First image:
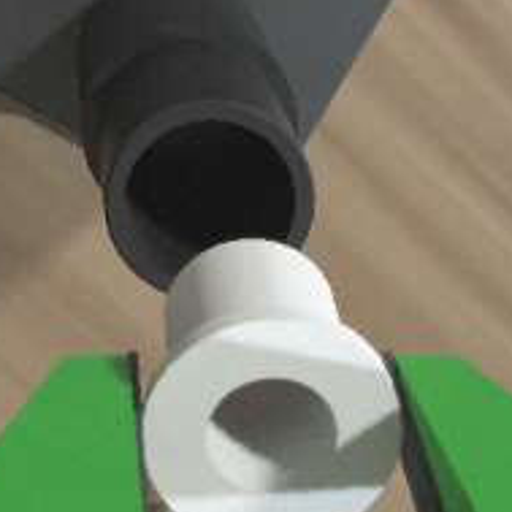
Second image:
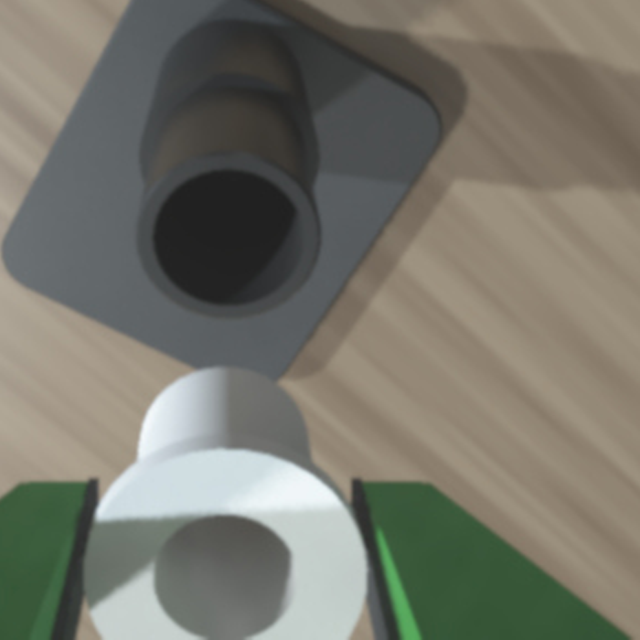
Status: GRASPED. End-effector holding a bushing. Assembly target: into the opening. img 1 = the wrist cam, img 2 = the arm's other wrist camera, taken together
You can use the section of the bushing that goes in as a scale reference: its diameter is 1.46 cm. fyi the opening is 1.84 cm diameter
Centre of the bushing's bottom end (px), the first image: (248, 316)
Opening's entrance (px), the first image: (209, 202)
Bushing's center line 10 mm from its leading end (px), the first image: (261, 382)
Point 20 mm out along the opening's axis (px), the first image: (229, 275)
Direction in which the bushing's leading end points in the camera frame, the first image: [0.00, -0.28, 0.96]
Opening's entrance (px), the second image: (228, 239)
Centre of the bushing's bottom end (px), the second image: (225, 444)
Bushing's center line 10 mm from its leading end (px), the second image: (225, 515)
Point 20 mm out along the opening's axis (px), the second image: (226, 327)
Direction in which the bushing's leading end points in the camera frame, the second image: [0.00, -0.20, 0.98]
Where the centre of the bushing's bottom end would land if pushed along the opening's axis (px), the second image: (227, 257)
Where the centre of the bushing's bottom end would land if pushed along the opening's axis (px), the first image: (210, 180)

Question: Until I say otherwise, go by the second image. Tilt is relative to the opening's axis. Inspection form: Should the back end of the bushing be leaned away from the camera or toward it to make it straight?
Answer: The back end should be leaned 7° away from the camera.

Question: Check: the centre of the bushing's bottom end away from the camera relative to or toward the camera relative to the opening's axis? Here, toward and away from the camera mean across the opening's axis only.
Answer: Away

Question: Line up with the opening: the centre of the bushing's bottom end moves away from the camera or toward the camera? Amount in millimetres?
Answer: 2.4 mm toward

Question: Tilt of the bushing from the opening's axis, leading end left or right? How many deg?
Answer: 0 deg

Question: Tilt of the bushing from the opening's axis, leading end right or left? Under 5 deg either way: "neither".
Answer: neither
